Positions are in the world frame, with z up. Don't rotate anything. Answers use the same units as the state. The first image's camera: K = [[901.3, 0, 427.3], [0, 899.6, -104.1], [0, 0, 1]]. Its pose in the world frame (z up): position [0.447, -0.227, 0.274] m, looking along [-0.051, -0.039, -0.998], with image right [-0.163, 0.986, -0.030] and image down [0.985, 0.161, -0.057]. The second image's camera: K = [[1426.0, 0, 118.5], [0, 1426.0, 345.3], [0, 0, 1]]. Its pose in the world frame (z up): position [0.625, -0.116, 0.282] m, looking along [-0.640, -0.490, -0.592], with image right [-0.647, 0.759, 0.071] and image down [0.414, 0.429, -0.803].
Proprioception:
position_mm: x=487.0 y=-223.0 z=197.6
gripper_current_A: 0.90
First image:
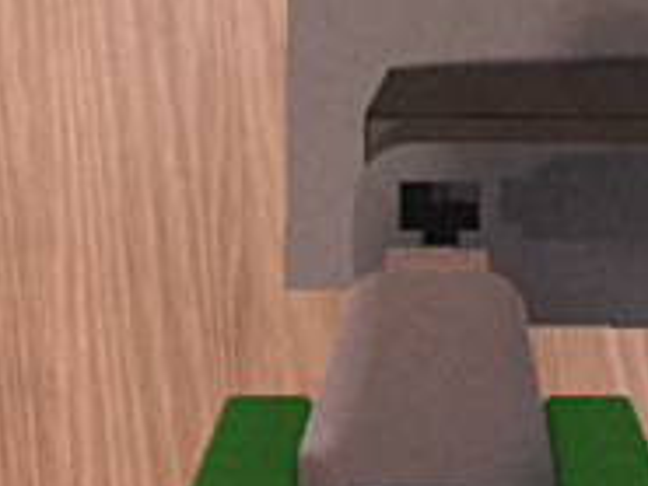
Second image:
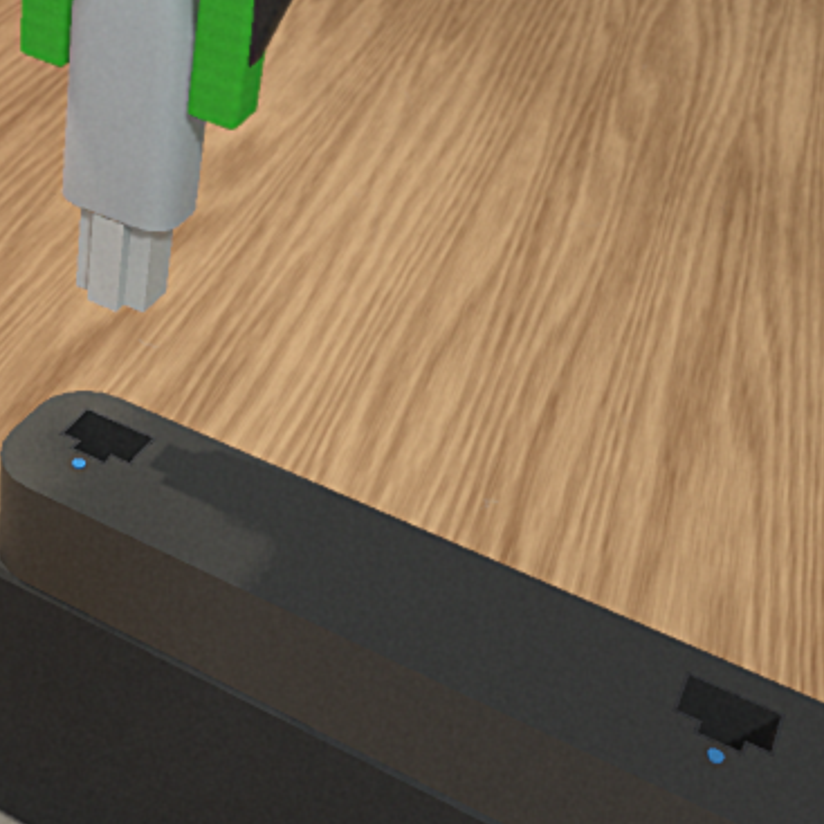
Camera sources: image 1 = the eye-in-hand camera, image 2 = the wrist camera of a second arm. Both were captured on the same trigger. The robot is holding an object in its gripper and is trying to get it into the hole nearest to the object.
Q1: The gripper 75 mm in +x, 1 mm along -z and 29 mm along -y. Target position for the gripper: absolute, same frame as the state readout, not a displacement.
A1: x=562.0 y=-252.0 z=196.6
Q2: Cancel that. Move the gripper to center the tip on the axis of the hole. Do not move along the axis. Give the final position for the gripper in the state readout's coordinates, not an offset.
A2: x=486.8 y=-223.2 z=197.6
